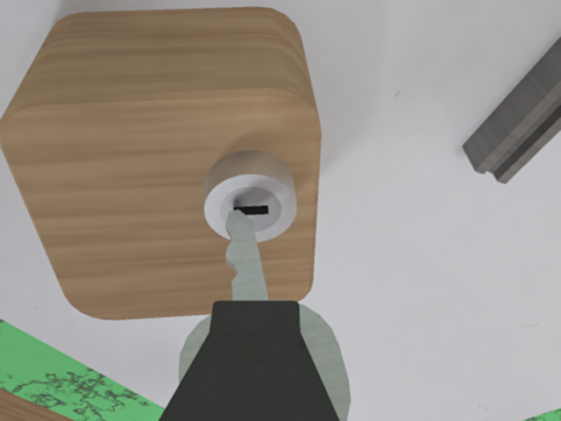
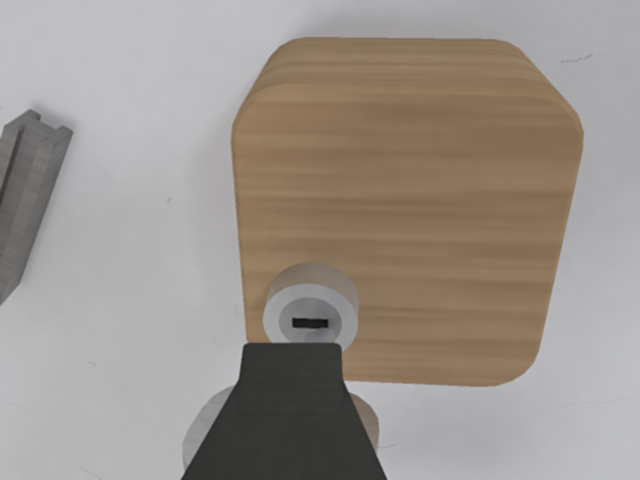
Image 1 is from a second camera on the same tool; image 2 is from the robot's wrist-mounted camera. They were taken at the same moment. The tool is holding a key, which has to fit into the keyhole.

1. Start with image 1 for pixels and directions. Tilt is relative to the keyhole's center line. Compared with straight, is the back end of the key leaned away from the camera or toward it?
Away from the camera
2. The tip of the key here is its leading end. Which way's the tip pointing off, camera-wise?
Toward the camera.
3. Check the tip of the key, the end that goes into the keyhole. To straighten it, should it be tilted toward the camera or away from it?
Away from it
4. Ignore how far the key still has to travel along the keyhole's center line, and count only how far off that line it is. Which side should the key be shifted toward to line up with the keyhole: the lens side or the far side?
the far side
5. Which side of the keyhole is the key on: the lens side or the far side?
the lens side
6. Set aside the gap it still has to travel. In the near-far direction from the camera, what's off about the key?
It's too near the camera.
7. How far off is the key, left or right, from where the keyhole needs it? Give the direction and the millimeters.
3.4 mm left
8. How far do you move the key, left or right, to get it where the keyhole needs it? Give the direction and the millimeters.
3.4 mm right
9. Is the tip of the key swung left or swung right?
It's swung left.
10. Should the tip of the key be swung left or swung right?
It should be swung right.
